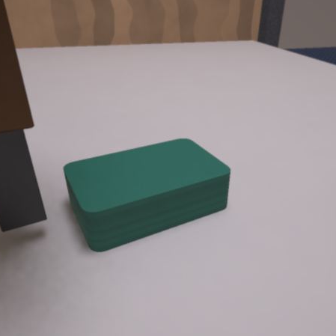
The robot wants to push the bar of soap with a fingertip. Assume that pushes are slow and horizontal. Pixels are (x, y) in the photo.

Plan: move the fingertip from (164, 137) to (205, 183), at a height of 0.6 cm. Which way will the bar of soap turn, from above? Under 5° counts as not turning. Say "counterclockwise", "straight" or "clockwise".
clockwise
